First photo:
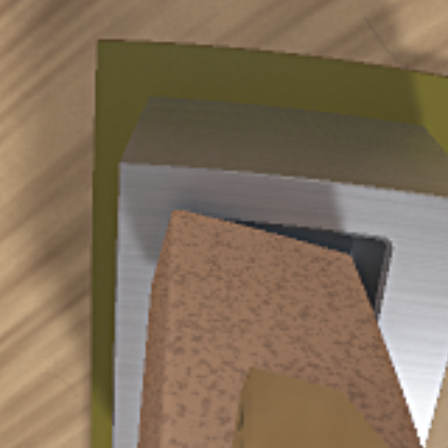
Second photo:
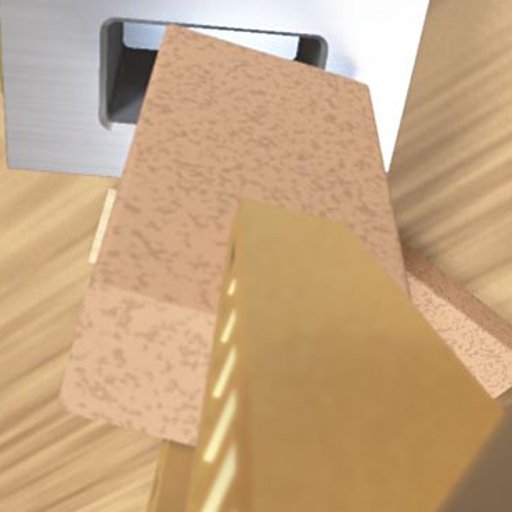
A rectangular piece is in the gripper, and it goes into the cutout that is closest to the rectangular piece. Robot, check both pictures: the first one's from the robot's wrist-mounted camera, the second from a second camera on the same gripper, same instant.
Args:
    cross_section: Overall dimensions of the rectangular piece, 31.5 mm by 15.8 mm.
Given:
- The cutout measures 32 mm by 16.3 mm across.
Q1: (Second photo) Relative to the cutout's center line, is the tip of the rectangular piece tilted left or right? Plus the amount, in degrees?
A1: right, 3 degrees
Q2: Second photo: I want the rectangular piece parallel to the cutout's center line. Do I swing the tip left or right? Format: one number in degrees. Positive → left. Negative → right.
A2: 3
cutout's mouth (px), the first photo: [290, 274]
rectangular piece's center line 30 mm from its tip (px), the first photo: [265, 366]
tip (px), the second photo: [254, 102]
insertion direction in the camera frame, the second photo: [0.05, -0.62, 0.78]
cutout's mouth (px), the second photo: [210, 84]
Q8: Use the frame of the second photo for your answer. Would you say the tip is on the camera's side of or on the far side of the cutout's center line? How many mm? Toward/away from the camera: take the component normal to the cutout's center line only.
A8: far side, 1.7 mm
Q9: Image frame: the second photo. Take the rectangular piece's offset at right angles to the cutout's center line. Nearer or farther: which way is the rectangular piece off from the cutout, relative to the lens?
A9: Farther
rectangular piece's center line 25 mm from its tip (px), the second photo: [249, 181]
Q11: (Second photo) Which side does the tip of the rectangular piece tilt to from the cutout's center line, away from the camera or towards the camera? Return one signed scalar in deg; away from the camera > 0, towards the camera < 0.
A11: 2
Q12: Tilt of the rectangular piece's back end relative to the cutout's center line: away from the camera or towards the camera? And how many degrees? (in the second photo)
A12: towards, 2 degrees
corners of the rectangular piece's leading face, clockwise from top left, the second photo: [167, 22], [372, 84], [333, 176], [141, 119]
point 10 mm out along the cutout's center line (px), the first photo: [293, 299]
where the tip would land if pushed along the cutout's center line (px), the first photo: [251, 265]
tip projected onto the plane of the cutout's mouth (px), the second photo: [253, 94]
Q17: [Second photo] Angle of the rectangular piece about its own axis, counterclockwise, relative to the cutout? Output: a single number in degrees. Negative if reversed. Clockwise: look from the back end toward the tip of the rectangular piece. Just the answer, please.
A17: -11
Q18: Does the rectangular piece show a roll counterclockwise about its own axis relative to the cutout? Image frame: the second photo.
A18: no
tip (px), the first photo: [251, 272]
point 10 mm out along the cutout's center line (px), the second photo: [208, 113]
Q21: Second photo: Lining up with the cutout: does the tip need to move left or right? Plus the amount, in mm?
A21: left, 6.7 mm
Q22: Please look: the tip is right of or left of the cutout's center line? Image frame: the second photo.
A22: right
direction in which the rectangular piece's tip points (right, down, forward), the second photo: [0.09, -0.60, 0.80]
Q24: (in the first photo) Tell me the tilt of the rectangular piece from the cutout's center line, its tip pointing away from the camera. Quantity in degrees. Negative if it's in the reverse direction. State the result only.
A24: -2
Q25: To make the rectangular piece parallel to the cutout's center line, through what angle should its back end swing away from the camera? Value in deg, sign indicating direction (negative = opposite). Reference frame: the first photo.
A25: -2
